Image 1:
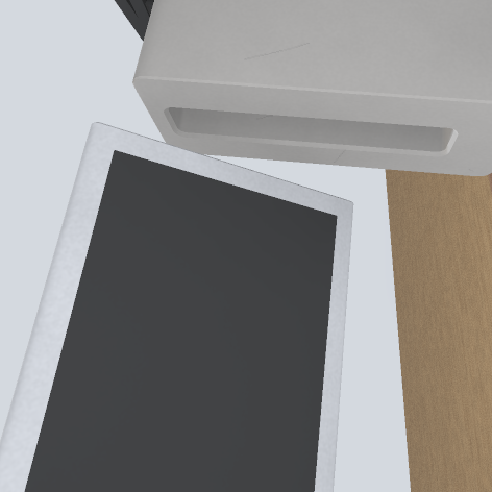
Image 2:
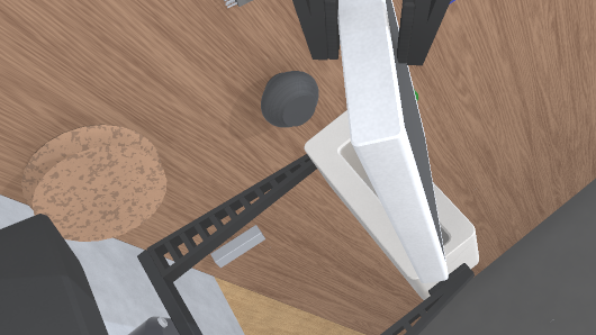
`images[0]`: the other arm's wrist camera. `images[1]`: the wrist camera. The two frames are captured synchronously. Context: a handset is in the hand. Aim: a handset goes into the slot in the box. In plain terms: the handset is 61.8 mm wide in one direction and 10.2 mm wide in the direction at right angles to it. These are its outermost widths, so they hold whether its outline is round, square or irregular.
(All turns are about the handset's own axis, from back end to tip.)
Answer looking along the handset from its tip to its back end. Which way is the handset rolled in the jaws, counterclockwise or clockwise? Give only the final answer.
clockwise

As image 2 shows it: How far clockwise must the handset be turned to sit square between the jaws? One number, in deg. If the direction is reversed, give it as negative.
10

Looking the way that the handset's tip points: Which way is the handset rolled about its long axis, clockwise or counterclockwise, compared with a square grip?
counterclockwise
